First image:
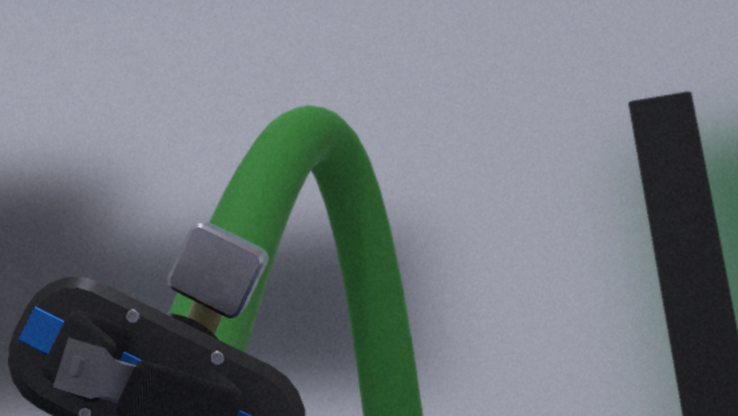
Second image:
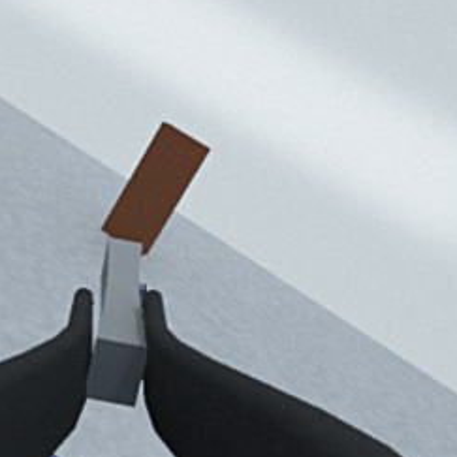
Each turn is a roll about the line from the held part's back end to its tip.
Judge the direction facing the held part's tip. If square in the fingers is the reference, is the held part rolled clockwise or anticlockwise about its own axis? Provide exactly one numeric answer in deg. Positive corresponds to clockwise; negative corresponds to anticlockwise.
-10
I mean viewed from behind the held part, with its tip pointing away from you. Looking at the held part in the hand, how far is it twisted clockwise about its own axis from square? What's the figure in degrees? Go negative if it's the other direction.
10
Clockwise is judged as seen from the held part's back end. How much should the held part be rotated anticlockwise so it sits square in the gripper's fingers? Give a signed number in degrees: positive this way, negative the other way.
10
